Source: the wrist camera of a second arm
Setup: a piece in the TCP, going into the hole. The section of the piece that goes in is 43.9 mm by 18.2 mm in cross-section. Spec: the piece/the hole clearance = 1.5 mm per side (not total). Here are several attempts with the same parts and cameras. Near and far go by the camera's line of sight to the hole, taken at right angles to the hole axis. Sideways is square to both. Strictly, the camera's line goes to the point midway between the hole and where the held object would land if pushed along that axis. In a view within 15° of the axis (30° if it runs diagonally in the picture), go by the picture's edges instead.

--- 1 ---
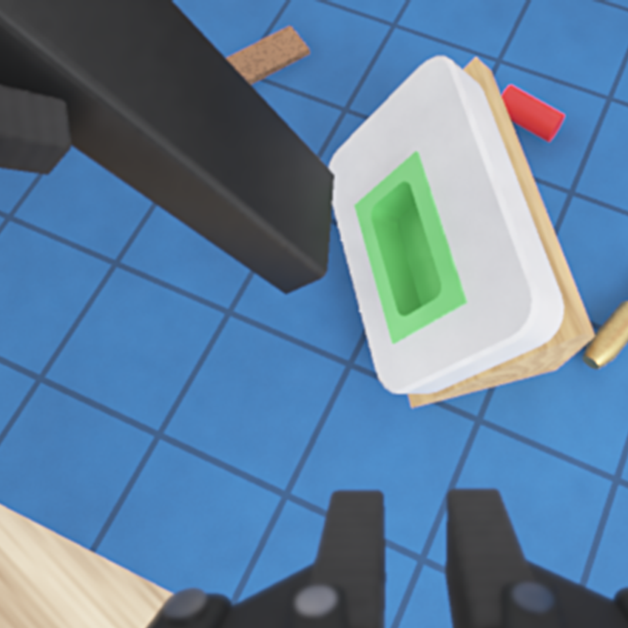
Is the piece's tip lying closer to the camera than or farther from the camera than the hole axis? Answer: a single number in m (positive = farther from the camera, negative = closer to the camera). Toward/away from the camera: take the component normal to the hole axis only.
0.0097
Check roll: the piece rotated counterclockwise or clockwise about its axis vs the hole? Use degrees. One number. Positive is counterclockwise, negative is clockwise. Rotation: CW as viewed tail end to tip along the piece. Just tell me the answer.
-4
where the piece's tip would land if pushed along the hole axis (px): [382, 253]

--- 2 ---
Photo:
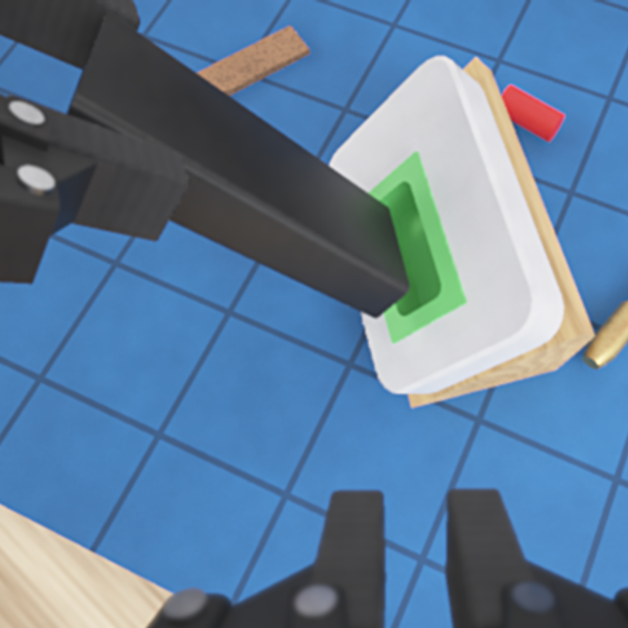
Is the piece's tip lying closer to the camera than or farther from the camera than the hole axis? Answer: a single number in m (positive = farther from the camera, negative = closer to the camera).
0.0019
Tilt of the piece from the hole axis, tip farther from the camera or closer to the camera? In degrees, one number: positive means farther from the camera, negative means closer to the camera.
-11
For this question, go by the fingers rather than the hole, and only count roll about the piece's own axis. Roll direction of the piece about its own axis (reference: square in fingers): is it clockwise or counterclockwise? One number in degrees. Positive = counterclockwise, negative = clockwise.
0
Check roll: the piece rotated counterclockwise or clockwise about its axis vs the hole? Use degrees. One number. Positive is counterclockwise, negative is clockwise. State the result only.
10
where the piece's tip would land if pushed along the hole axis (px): [395, 264]

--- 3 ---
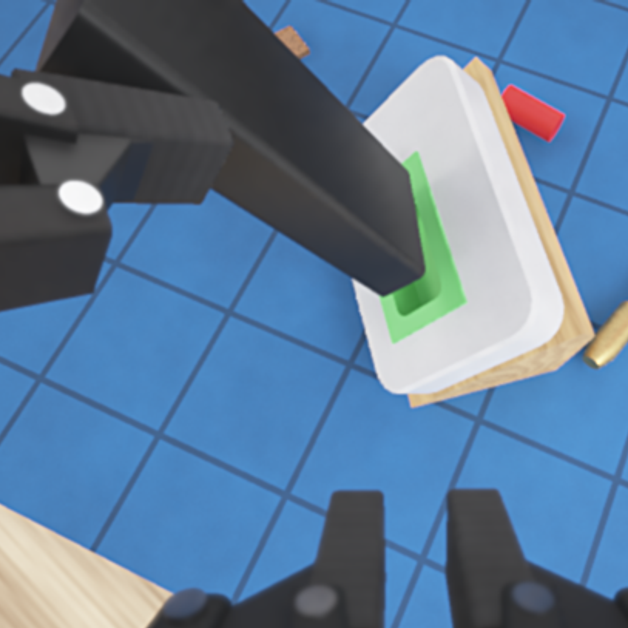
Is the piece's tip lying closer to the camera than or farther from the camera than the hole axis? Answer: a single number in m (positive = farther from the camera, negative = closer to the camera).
-0.0078
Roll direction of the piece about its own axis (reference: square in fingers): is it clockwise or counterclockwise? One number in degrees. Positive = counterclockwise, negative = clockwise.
-4
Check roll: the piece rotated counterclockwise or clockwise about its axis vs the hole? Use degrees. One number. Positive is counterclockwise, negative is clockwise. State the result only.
0
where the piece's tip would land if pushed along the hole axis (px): [423, 241]

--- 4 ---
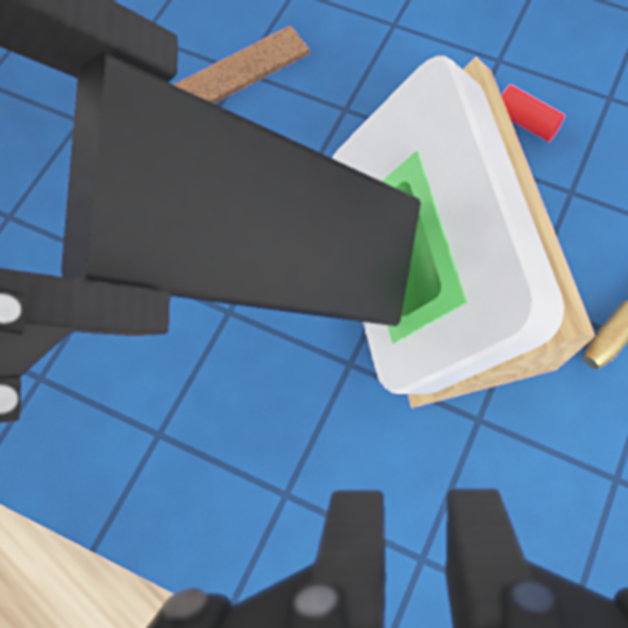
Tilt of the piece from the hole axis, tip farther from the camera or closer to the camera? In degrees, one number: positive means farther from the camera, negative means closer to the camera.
0
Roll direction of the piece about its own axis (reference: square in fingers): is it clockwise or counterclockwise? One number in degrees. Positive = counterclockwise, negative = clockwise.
-11
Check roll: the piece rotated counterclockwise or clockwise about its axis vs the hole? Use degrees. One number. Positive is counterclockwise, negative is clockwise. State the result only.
-33
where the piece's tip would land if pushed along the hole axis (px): [403, 265]

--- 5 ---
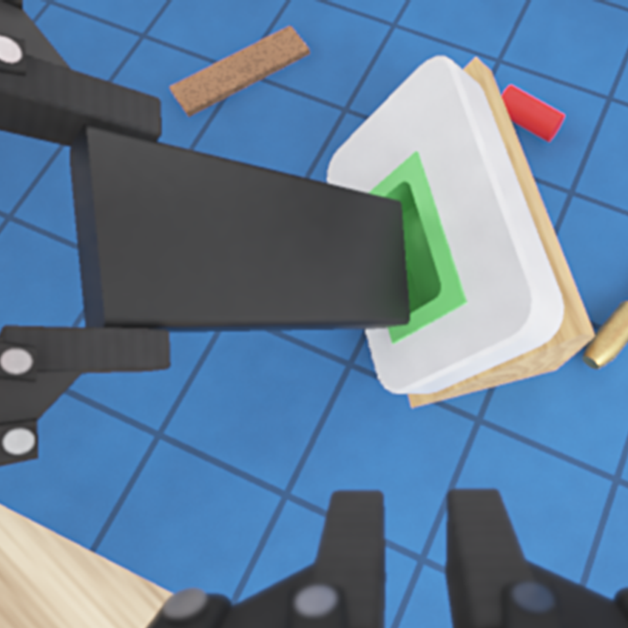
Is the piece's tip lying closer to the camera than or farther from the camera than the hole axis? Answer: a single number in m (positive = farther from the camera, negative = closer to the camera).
0.0023
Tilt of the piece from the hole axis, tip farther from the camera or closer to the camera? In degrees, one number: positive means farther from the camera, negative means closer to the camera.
-2
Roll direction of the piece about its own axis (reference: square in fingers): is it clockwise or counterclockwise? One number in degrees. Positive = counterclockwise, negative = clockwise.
0
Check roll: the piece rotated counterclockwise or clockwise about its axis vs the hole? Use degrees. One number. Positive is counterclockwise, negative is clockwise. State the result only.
-19
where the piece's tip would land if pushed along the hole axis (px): [393, 267]

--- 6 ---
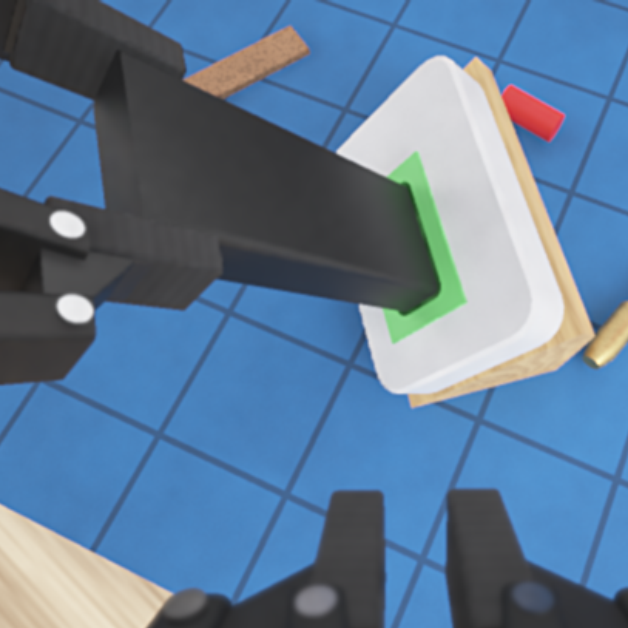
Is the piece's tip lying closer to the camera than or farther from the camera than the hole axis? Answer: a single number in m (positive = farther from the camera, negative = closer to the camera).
0.0000
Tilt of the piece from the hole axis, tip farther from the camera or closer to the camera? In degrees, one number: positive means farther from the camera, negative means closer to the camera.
0
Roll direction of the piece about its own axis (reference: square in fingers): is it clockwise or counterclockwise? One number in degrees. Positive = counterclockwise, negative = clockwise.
0
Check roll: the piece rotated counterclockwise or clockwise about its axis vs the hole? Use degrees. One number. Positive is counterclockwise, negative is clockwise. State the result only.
0
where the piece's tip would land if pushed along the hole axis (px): [403, 248]

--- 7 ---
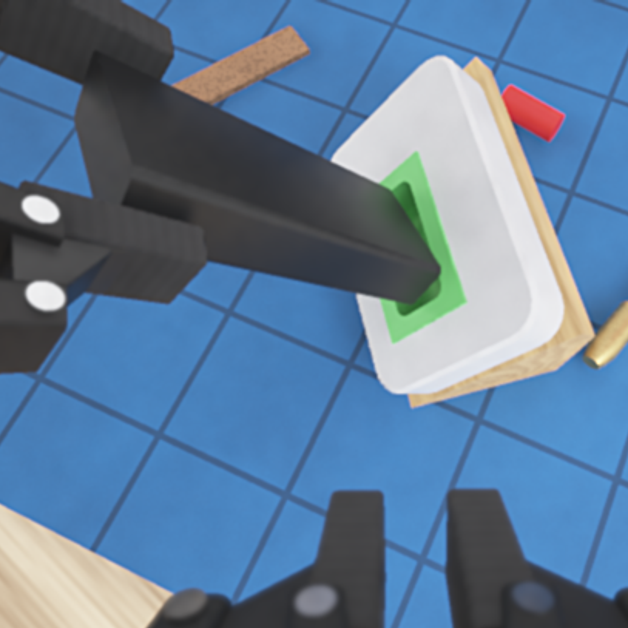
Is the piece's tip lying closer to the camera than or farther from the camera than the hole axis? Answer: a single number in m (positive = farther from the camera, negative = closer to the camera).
-0.0001
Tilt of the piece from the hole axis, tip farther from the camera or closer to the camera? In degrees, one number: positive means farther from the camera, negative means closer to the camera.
-1
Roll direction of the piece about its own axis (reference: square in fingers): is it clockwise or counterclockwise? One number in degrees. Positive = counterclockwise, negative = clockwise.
16
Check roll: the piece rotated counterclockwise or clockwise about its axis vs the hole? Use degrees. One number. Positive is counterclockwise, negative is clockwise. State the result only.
16
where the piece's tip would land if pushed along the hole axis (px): [404, 247]

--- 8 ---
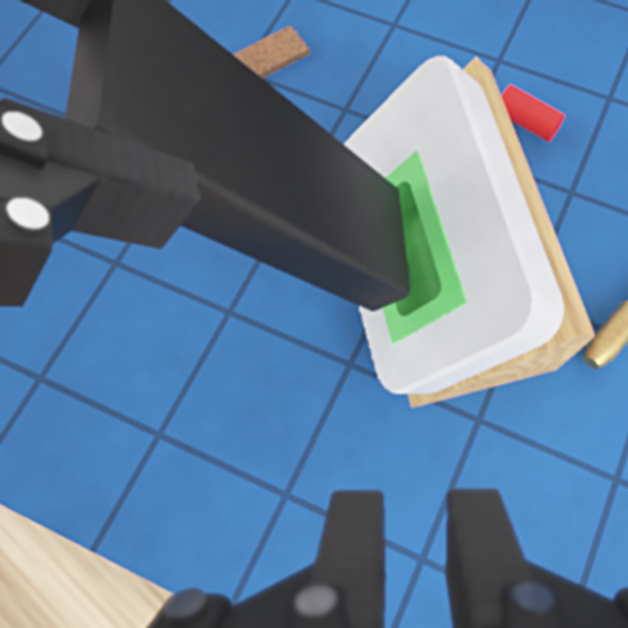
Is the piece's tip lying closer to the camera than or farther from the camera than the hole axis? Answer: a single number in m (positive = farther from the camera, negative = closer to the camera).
0.0014
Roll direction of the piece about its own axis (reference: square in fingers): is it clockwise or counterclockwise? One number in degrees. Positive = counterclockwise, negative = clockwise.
-6
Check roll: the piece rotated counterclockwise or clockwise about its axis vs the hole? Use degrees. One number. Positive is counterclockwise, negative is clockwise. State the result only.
-5
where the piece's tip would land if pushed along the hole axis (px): [399, 253]
